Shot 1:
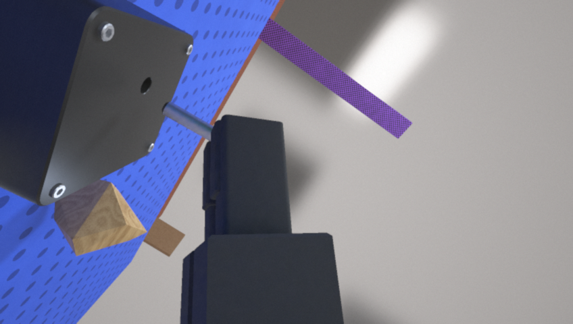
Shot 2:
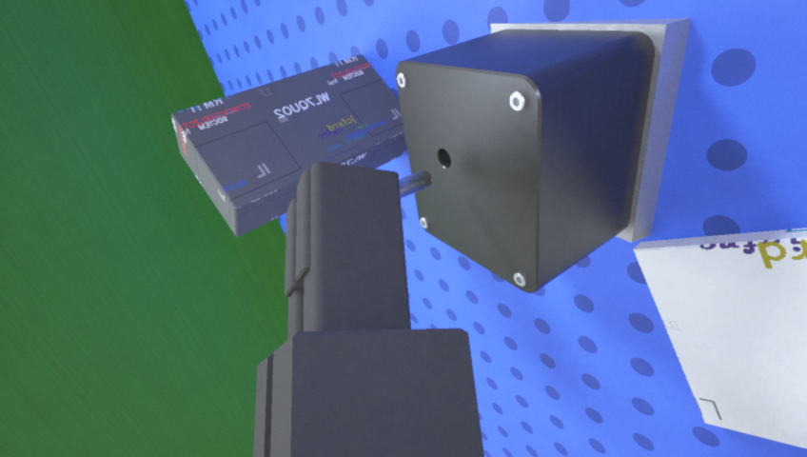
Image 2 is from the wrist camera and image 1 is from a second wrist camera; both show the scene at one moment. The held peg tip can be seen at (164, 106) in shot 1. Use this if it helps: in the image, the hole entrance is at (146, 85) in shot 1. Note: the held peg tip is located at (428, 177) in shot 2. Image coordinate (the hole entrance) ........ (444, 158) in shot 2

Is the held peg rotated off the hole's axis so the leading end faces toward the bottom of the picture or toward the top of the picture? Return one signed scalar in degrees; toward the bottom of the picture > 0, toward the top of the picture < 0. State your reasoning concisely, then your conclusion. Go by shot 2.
Leading end at (428, 177)
10 mm back along its center line: (401, 188)
If it were straight, that would be at (400, 190)
The difference has a component of 1.5 px toward the top of the picture
At about 3.53 px/mm, that's 1.5 / 3.53 = 0.4 mm
Its tail end leans asin(0.4 / 10) = 2° that way, so its leading end points toward the bottom of the picture
=> 2
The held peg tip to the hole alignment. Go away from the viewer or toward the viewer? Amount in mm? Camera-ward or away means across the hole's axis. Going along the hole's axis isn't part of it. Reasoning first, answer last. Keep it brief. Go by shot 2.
Shot 2: leading end at (428, 177), hole at (444, 158)
Shot 1: leading end at (164, 106), hole at (146, 85)
Let g be the gap along the axis, d the offset away from shot 2's camera, and s the offset downward in shot 2
s ≈ 3.2 mm
In shot 2 it looks 6.5 mm out along the axis: 0.83 g + 0.55 d - 0.01 s = 6.5
In shot 1 it looks 7.8 mm out along the axis: 0.92 g - 0.28 d - 0.29 s = 7.8
Solving: g = 9.0 mm, d = -1.7 mm
=> Away, 1.7 mm
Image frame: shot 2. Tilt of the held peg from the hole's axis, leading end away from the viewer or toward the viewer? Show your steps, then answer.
Leading end at (428, 177)
10 mm back along its center line: (401, 188)
If it were straight, that would be at (400, 190)
The difference has a component of 1.7 px toward the viewer
At about 1.57 px/mm, that's 1.7 / 1.57 = 1.1 mm
Its tail end leans asin(1.1 / 10) = 6° that way, so its leading end points away from the viewer
=> Away
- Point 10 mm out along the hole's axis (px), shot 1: (172, 99)
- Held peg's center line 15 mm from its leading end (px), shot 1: (203, 129)
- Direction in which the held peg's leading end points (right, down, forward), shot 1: [-0.85, -0.50, -0.19]
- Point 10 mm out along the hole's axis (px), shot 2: (418, 170)
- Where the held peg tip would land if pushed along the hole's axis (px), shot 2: (451, 166)
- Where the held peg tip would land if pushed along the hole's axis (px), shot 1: (140, 94)
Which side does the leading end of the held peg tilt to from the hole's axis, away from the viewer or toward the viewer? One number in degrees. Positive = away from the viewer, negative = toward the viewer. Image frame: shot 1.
-6
